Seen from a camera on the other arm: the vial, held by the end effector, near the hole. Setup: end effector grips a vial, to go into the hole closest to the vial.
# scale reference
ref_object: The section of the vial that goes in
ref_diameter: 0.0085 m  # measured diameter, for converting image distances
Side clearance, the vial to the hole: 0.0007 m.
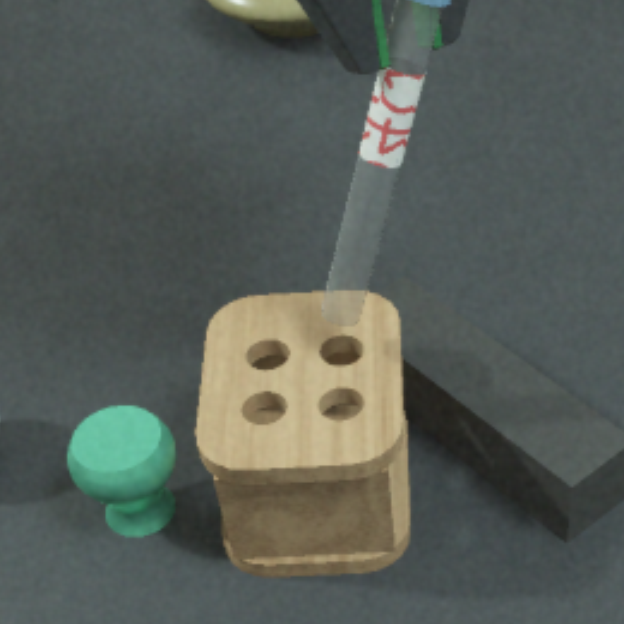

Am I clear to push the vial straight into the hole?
Not yet. Swing the vial's tail end 19° left and 12° closer to the camera, pivoting on its lower end. Then slide it straight in.
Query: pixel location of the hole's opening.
(341, 350)
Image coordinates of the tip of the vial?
(339, 317)
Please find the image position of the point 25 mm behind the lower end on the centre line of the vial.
(367, 209)
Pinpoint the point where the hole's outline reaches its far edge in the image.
(340, 335)
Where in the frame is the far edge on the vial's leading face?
(337, 308)
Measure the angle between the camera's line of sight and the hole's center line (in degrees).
47
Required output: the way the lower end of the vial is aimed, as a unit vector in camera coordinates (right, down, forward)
[-0.25, 0.75, 0.62]
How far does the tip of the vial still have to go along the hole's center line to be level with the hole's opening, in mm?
9.2 mm
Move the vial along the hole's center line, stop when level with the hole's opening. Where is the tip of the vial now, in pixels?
(343, 349)
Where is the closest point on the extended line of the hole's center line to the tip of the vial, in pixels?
(337, 318)
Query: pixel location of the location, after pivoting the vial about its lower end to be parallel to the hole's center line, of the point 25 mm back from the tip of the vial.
(328, 221)
